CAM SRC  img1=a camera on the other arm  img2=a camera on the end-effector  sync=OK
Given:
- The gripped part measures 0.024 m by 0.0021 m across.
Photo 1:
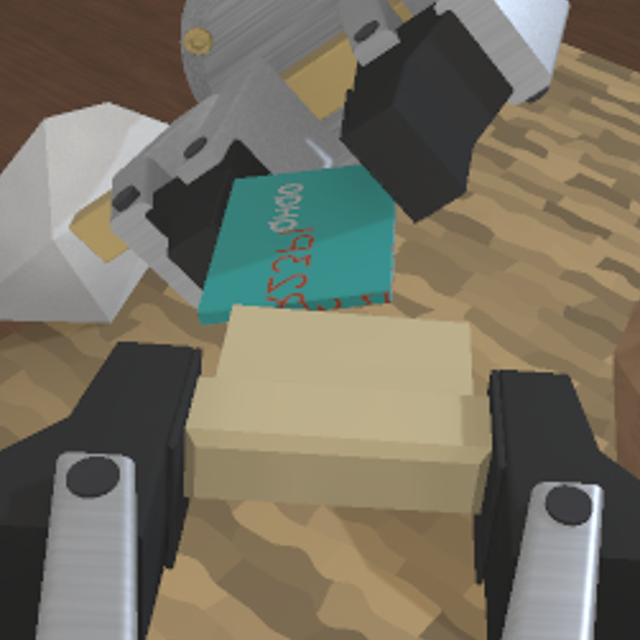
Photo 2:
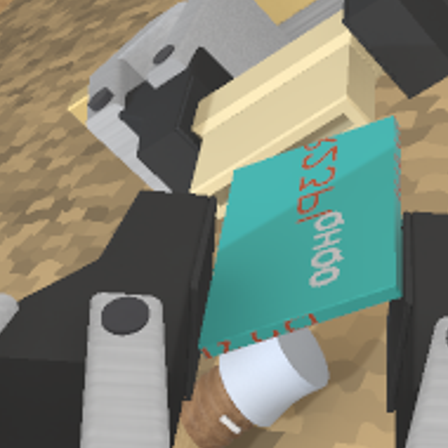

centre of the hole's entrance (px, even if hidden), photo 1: [350, 333]
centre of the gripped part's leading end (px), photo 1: [294, 308]
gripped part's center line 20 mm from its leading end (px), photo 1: [309, 219]
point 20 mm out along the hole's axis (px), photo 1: [359, 240]
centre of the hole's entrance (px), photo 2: [280, 160]
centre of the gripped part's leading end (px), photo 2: [316, 147]
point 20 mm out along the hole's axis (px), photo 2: [266, 259]
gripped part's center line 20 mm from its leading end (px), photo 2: [306, 248]
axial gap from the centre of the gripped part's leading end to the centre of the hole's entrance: 3.2 mm
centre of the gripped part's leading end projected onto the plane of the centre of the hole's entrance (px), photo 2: [317, 133]
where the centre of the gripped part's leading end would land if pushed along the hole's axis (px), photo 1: [292, 325]
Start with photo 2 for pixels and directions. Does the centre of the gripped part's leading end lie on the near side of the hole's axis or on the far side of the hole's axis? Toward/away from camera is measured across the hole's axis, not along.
near side
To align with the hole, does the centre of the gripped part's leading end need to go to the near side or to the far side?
far side
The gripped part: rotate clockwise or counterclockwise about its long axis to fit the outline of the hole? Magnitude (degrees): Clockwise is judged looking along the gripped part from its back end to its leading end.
counterclockwise, 14.2 deg
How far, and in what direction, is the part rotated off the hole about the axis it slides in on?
14.2 degrees clockwise
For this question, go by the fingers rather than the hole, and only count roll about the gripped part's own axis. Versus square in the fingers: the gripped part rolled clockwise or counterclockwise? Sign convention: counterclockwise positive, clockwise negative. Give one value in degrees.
28.8
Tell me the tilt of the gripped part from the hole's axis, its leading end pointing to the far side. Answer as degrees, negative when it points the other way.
0.0
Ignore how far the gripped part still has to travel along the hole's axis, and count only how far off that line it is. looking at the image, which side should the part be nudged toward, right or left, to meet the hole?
left
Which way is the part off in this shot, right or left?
It's off to the right.
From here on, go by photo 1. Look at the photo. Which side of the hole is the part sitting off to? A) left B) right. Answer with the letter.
A
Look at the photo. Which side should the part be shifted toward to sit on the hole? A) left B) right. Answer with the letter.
B
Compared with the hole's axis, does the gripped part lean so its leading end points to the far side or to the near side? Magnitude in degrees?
0.0 deg
